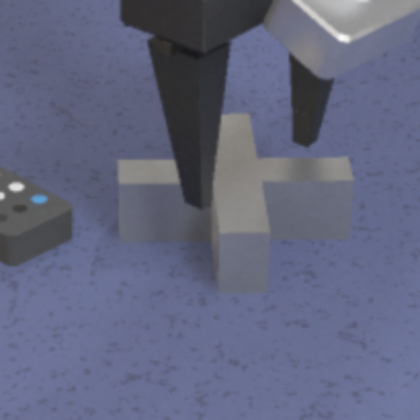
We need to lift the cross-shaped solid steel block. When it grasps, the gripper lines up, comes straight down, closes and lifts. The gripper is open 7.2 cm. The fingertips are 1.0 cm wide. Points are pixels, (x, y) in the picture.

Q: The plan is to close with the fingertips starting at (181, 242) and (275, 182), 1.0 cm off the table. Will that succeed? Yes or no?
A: Yes
